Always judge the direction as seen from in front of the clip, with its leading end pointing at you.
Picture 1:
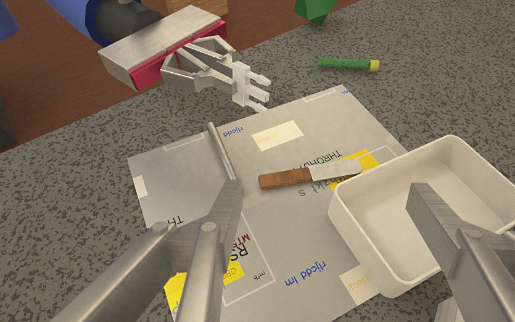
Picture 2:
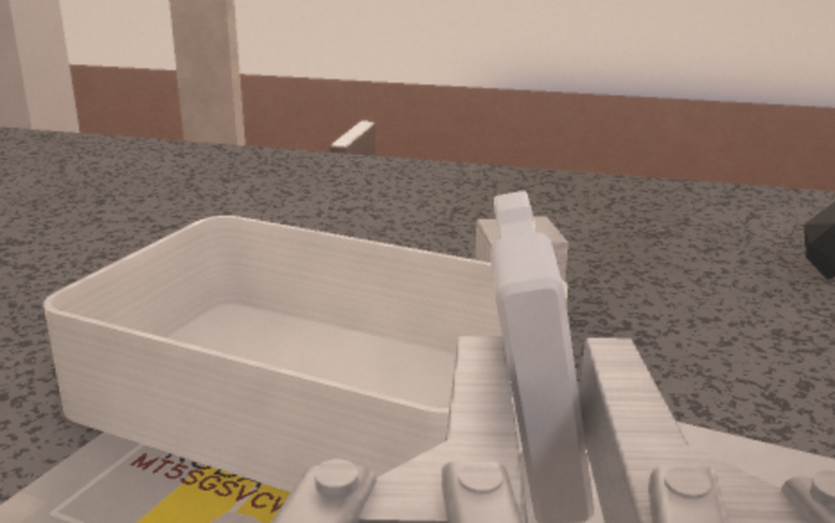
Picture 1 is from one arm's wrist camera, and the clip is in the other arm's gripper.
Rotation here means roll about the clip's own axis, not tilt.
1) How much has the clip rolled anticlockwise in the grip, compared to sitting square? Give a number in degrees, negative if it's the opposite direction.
-12

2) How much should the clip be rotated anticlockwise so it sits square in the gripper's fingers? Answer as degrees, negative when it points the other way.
12
